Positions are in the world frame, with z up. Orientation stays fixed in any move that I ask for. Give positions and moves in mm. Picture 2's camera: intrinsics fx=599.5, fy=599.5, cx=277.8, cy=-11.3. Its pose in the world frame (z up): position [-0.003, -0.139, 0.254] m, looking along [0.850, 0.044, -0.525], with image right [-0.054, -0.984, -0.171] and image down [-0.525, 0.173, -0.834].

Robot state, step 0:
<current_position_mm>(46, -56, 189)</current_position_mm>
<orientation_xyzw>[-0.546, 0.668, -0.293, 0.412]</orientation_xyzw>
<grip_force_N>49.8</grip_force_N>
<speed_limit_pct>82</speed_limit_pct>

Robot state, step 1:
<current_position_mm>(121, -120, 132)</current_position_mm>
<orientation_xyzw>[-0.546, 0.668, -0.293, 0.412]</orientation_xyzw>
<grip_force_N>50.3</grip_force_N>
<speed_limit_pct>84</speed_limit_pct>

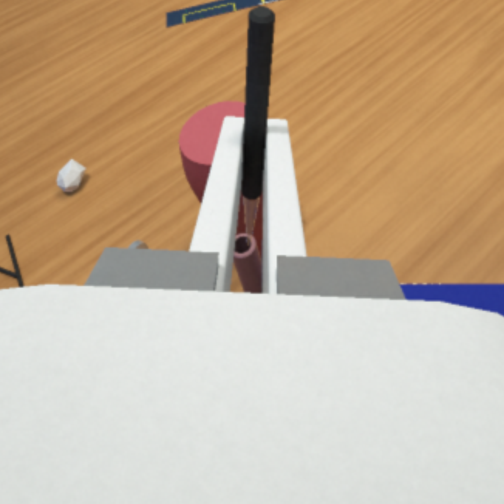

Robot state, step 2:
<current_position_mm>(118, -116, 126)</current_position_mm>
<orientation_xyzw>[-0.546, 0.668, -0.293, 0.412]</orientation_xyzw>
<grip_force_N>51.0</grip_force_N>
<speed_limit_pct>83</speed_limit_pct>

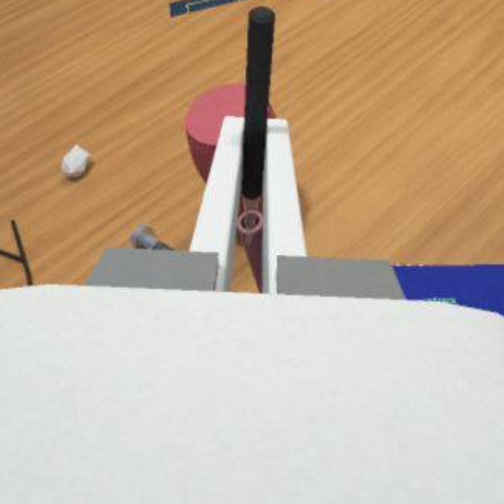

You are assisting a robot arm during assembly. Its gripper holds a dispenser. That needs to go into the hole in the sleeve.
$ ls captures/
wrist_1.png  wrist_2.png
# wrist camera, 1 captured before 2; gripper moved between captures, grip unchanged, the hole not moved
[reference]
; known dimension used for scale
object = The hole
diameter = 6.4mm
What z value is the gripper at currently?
126 mm
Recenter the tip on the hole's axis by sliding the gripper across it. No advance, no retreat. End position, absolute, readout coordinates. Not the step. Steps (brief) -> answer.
Now at (118, -116, 126)
Move by (10, 0, 0)
x: 118 + 10 = 128
y: -116 + 0 = -116
z: 126 + 0 = 126
Answer: (128, -116, 126)
